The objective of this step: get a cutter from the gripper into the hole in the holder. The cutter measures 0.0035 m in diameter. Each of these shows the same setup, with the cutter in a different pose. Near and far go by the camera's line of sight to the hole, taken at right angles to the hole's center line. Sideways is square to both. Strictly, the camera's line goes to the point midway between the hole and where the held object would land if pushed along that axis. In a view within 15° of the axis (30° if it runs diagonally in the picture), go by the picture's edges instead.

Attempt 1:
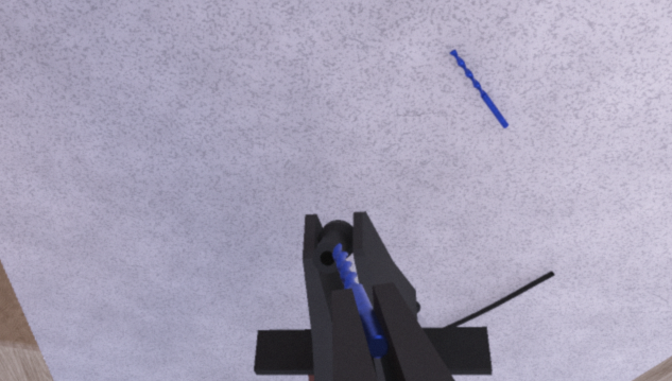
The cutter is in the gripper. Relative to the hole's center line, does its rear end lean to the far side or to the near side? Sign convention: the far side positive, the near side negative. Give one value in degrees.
-6
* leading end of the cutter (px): x=338, y=250
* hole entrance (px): x=327, y=258

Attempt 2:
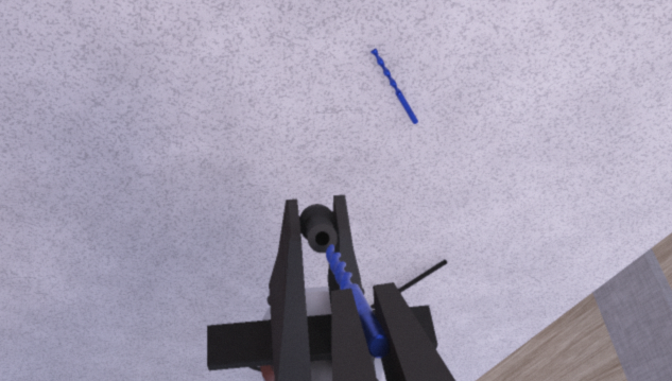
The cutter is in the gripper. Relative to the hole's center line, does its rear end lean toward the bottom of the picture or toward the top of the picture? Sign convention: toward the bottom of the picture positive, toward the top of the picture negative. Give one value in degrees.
0
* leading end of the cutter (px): x=330, y=251
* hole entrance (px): x=322, y=238

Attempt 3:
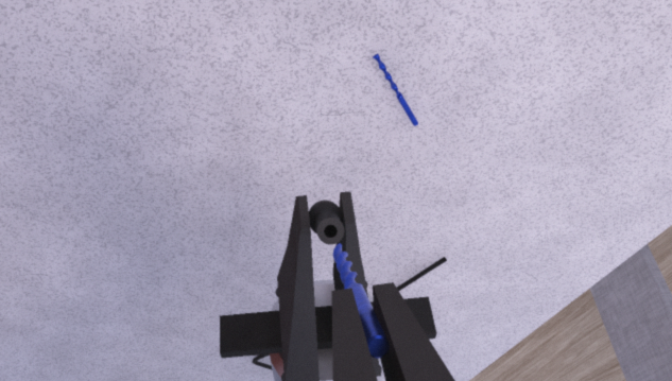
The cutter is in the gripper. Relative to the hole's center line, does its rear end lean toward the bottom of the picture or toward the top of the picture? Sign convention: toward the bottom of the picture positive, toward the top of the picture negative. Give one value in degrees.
0
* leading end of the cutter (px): x=338, y=250
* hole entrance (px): x=330, y=231

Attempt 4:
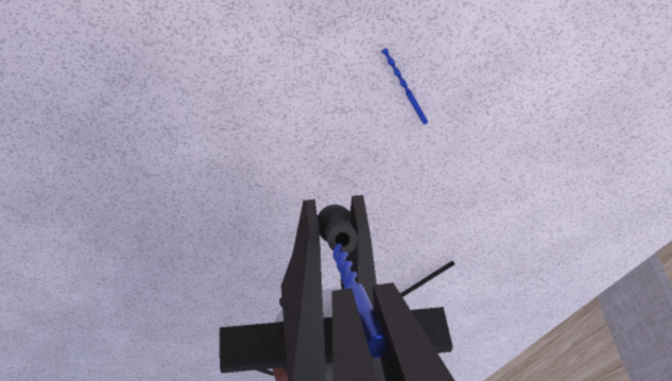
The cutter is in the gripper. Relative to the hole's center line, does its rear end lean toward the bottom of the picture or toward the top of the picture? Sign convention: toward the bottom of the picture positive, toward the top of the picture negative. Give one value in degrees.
0
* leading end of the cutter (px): x=338, y=250
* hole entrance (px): x=342, y=239

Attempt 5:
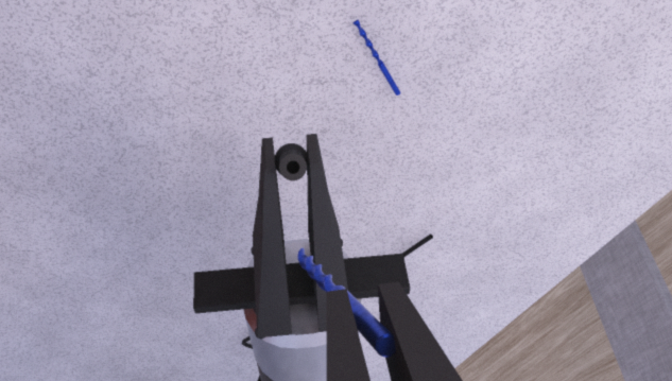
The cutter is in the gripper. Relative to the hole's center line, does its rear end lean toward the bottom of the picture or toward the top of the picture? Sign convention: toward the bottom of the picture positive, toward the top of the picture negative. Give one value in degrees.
-1
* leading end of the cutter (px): x=301, y=254
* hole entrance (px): x=293, y=167
